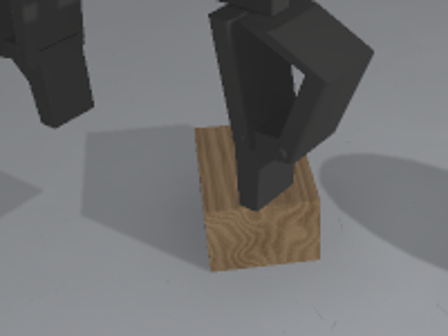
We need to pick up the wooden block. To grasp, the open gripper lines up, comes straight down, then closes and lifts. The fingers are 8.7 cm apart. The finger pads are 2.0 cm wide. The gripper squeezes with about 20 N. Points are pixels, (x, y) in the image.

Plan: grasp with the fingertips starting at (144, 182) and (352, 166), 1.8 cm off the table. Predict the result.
It's held firmly, and lifts cleanly.
